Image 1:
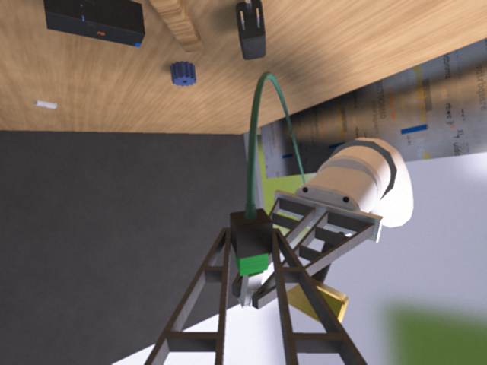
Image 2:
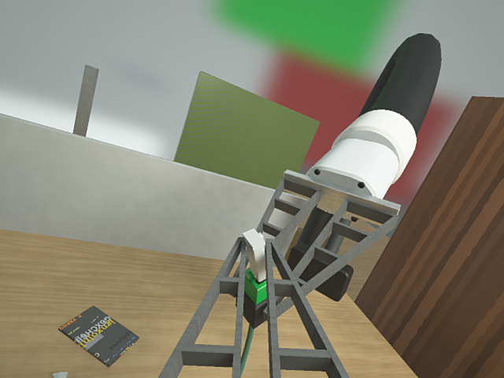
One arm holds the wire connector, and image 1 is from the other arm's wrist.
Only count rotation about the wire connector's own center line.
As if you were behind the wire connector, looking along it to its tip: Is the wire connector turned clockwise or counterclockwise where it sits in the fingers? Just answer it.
counterclockwise
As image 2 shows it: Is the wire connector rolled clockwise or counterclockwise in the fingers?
counterclockwise
